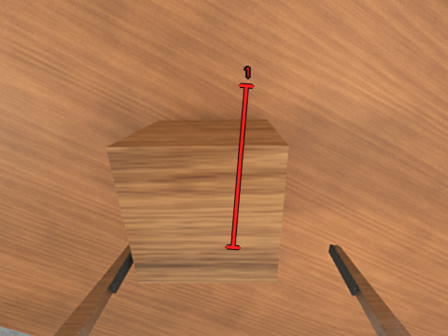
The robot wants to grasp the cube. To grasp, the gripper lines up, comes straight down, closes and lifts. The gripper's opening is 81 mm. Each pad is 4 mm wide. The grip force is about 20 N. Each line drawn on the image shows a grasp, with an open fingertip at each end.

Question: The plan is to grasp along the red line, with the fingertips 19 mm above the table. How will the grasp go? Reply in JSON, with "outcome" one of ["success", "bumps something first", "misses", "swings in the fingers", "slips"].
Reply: {"outcome": "success"}
